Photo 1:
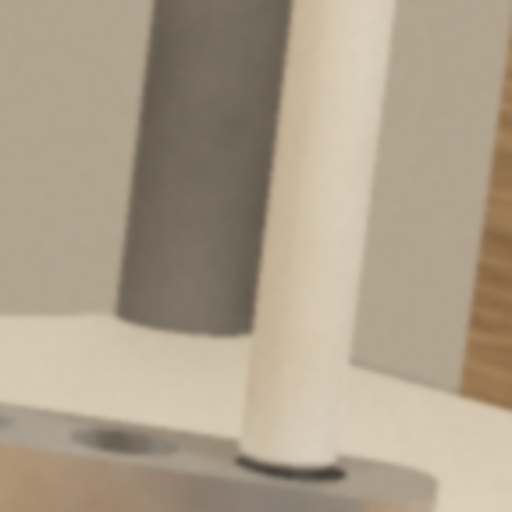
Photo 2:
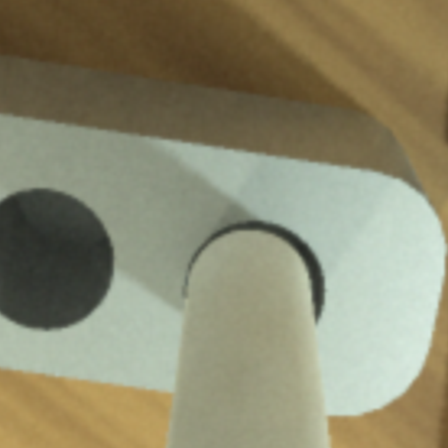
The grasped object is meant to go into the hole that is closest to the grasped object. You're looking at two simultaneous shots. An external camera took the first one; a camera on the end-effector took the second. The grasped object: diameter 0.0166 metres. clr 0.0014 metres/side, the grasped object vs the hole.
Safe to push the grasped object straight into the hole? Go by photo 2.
Yes. It's lined up and straight, so guide it straight in.
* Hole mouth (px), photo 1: [290, 467]
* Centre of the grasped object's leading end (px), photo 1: [286, 458]
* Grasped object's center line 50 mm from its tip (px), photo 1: [323, 166]
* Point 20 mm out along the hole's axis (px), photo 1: [306, 352]
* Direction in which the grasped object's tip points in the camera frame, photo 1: [-0.12, 0.98, 0.15]
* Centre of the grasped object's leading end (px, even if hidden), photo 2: [248, 289]
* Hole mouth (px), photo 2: [254, 292]
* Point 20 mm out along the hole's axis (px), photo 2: [256, 332]
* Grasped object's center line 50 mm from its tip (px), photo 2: [248, 406]
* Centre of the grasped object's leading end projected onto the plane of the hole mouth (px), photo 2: [248, 287]
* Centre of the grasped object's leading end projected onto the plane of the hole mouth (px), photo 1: [285, 466]
